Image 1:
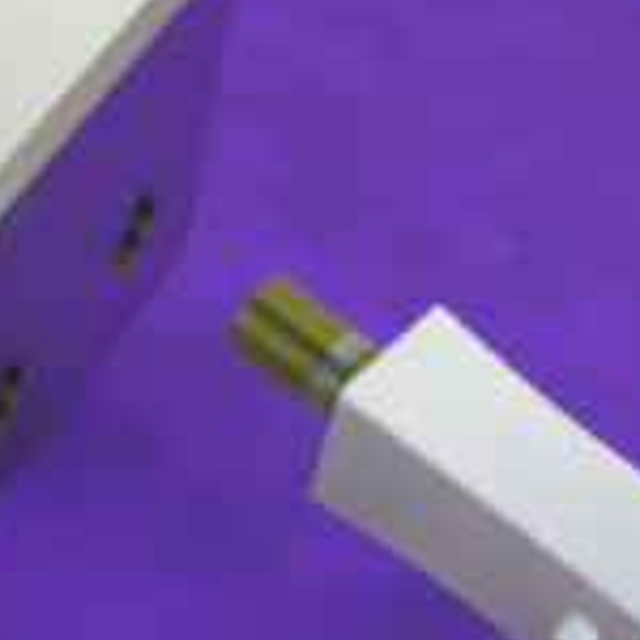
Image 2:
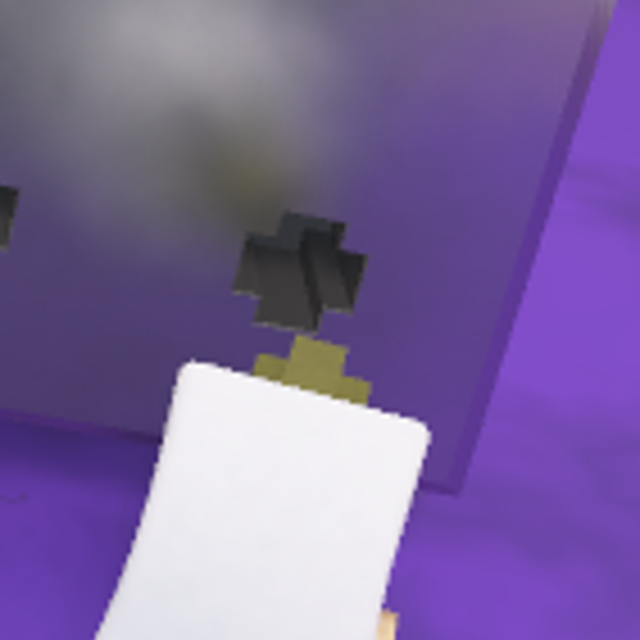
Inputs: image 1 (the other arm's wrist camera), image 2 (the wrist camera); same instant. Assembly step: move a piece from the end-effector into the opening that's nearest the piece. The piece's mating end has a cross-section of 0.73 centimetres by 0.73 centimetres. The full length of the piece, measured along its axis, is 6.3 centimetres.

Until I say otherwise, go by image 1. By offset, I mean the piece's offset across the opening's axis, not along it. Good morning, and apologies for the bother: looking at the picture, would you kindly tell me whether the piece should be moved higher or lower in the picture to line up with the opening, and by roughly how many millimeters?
Higher, by 1.6 mm

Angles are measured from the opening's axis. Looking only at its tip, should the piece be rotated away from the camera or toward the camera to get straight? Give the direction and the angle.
Toward the camera, 7°

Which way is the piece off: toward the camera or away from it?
Away from the camera, 1.5 mm.

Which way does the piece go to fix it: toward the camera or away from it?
Toward the camera, 1.5 mm.

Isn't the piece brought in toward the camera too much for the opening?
No

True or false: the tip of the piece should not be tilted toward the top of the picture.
True

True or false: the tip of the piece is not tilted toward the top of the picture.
False

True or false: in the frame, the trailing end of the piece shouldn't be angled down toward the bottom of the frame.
True
